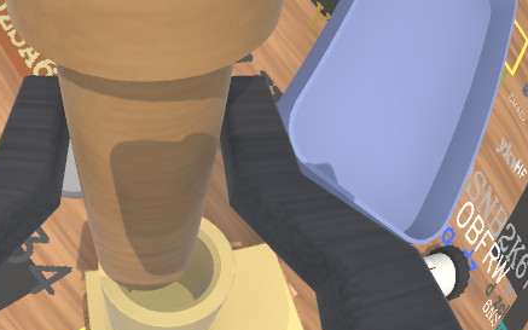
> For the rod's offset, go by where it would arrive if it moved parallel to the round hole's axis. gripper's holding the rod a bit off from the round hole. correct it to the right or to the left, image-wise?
to the right
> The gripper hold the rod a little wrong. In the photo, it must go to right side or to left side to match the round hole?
Right side
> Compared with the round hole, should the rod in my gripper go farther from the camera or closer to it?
It should go closer to the camera.
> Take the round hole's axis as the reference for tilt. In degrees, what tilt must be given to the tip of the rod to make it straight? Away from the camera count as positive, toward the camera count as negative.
-2°
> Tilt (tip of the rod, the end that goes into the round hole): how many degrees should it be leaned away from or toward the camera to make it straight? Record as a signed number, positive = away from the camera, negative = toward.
-2°
